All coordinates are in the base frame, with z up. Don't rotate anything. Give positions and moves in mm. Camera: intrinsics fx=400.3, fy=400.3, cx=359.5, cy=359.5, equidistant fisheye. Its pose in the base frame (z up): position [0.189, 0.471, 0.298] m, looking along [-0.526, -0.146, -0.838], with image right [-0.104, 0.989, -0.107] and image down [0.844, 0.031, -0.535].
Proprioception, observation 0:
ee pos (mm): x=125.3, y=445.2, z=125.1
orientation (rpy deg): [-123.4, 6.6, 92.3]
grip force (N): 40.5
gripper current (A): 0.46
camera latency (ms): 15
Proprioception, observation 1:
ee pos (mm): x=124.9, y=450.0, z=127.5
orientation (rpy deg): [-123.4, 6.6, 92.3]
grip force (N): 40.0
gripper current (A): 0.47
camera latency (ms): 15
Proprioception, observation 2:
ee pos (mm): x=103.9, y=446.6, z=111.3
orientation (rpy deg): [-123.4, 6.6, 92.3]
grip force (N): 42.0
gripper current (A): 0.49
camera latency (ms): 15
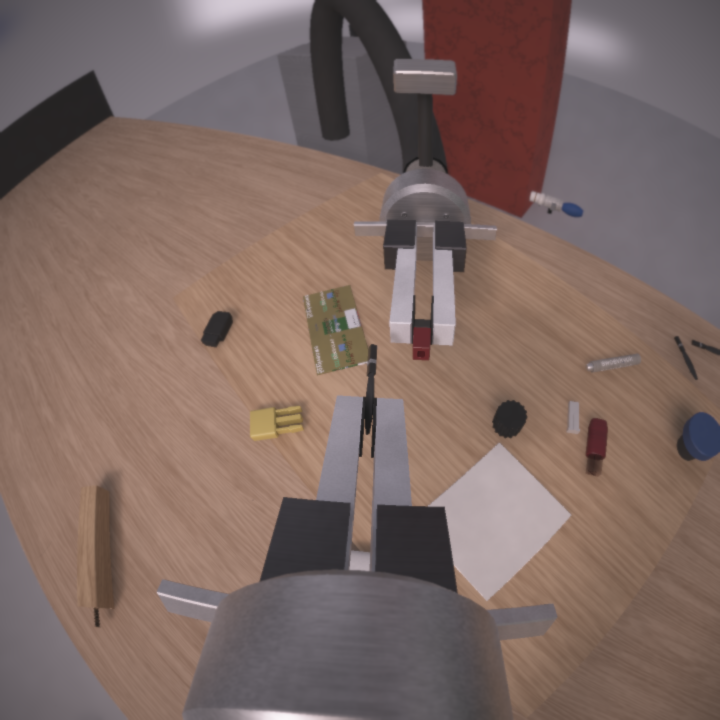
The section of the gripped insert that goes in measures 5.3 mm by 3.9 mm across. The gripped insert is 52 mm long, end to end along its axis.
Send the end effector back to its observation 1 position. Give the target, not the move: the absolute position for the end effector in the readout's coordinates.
x=124.9, y=450.0, z=127.5
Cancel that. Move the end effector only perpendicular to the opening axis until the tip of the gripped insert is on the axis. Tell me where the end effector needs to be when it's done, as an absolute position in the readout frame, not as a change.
x=105.9, y=473.4, z=98.8
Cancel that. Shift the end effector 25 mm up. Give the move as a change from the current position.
x=0.0, y=0.0, z=25.0
